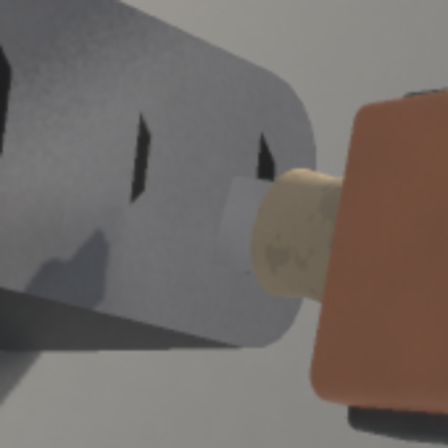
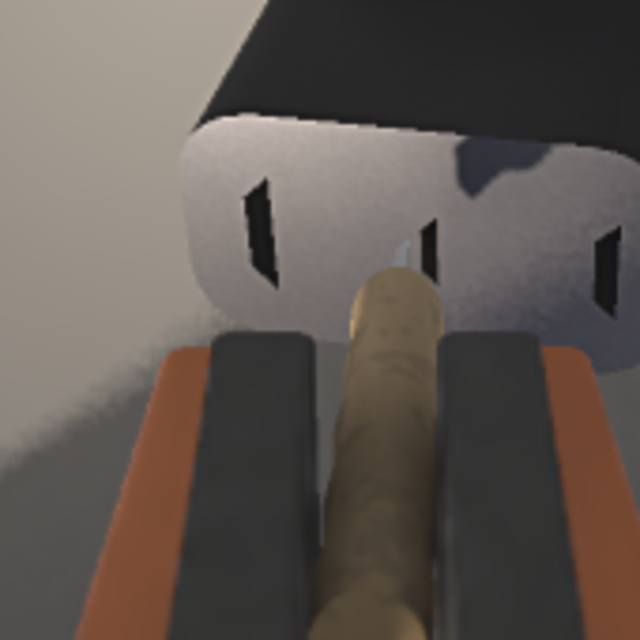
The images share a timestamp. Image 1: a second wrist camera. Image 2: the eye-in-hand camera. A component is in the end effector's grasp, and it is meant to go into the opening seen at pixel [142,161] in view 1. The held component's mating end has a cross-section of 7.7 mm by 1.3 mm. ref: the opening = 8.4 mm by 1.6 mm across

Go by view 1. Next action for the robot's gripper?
Tilt the component's back end 8.4 degrees up in the image and 12.9 degrees away from the camera, pivoting on its tip. Move the component 0.58 cm up in the image and 0.16 cm away from the camera. Then slide it straight in.
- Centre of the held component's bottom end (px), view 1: [227, 221]
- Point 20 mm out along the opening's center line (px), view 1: [321, 143]
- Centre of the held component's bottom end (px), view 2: [402, 274]
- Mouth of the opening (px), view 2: [429, 252]
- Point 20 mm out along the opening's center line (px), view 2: [383, 401]
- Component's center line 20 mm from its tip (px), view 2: [390, 403]
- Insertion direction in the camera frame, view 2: [0.22, -0.53, 0.82]
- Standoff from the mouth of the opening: 1.05 cm
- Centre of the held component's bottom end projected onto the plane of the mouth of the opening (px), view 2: [425, 202]
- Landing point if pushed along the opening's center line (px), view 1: [136, 227]

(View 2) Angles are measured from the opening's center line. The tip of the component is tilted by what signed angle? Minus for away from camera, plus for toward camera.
-14.1°

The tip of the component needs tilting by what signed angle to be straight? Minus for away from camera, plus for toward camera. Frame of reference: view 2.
+14.1°
